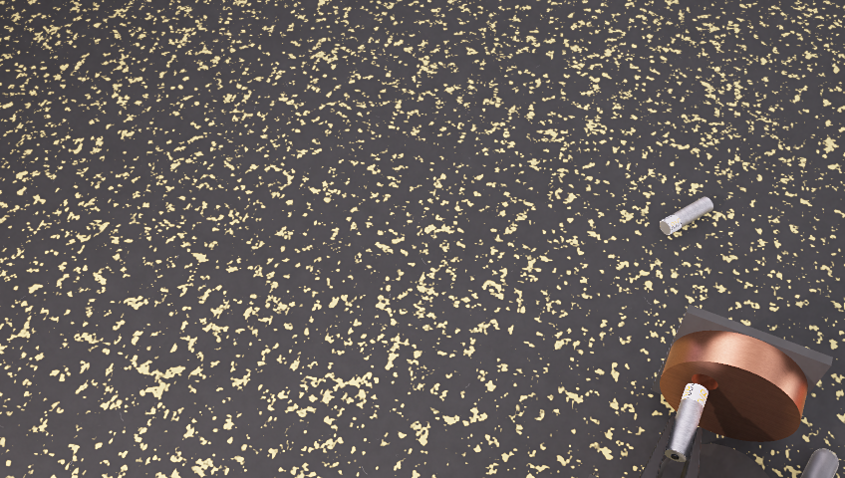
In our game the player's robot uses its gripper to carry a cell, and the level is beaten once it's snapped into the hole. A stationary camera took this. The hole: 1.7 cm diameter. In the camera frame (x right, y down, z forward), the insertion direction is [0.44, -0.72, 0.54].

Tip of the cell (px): (697,389)
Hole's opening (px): (704,382)
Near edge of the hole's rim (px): (706,375)
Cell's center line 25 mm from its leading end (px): (686,421)
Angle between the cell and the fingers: 1 degree
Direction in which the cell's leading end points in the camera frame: [0.45, -0.71, 0.54]
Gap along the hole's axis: 8.5 mm
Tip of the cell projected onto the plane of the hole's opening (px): (700,378)
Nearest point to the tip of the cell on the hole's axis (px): (701,392)
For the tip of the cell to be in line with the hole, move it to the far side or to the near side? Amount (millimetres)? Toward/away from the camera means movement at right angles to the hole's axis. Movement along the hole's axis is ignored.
Far side, 2.1 mm
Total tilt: 1 degree
